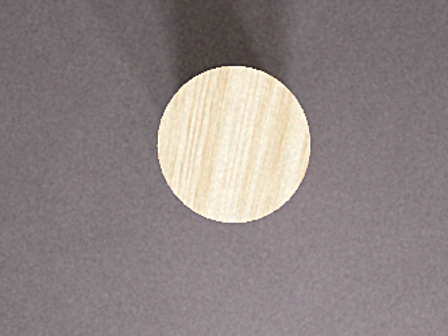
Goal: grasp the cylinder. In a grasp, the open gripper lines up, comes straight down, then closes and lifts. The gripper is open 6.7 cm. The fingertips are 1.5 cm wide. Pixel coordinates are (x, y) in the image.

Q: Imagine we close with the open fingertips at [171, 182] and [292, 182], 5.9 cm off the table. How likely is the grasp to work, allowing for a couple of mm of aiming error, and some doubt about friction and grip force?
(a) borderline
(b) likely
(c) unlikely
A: a
